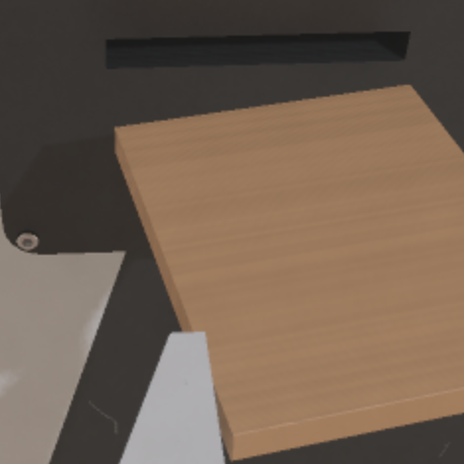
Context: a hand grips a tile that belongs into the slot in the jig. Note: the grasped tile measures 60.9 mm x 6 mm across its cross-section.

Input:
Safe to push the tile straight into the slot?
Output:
No. Swing the tile's tail end 10.9° left, pivoting on its leading end. Move the tile 2 mm right and 6 mm towards the camera. Then guide it straight in.
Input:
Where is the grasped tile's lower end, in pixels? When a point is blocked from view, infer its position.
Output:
(265, 117)
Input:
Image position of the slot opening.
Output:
(257, 50)
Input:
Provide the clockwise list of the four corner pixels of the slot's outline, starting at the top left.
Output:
(105, 39), (410, 31), (405, 60), (106, 68)
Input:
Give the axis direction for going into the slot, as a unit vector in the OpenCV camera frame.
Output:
[-0.06, -0.70, 0.71]
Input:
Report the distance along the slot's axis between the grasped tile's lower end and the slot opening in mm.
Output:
14 mm
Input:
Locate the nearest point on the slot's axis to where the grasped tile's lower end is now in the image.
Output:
(266, 90)
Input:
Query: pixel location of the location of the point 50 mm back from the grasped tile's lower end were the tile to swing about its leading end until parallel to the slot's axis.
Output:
(304, 298)
